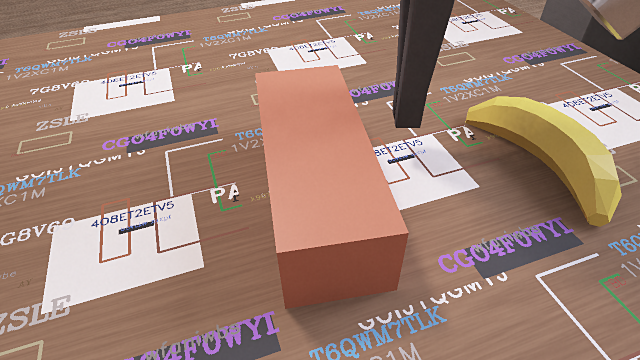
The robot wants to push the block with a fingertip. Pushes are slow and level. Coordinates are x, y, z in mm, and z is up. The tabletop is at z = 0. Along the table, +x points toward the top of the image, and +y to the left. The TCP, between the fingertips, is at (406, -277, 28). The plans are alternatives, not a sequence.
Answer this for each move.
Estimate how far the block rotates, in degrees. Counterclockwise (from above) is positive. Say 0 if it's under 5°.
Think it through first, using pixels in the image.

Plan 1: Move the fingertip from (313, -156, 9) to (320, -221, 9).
Center of mass: (315, 166)
Path: (200, 252) to (322, 240)
Looking along the push, its line passes 45 mm right of the center of mass.
Pushing on the right turns it counterclockwise.
Answer: 21

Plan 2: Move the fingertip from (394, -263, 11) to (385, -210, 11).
Center of mass: (315, 166)
Path: (383, 150) to (305, 160)
Looking along the push, its line passes 21 mm right of the center of mass.
Pushing on the right turns it counterclockwise.
Answer: 22

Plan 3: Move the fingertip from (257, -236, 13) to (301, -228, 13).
Center of mass: (315, 166)
Path: (357, 353) to (336, 266)
Looking along the push, its line passes 1 mm left of the center of mass.
That leaves almost no lever to turn it.
Answer: 0

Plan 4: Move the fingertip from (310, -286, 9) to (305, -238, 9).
Center of mass: (315, 166)
Path: (447, 254) to (354, 263)
Looking along the push, its line passes 62 mm left of the center of mass.
Pushing on the left turns it clockwise.
Answer: -15

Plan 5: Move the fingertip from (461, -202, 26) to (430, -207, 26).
Center of mass: (315, 166)
Path: (295, 79) to (300, 101)
The line of the push goes through the center of mass.
That leaves almost no lever to turn it.
Answer: 0
